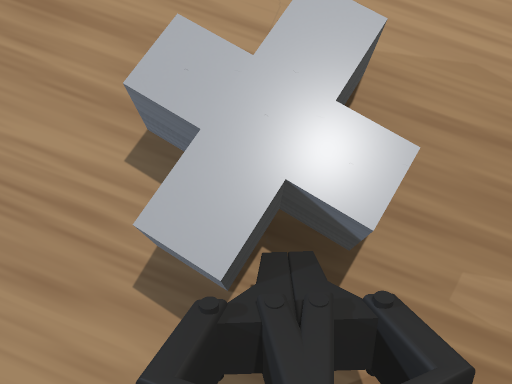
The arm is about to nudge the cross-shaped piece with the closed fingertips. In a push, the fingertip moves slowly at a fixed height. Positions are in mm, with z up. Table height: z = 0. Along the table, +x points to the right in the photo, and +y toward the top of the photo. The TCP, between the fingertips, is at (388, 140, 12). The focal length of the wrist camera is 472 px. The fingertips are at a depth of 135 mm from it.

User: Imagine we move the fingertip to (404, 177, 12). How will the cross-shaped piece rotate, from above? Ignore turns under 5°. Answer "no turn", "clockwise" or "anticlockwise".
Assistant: anticlockwise

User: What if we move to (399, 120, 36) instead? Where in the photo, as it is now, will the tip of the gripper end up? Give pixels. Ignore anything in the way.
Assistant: (344, 356)

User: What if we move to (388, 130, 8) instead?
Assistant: (287, 311)
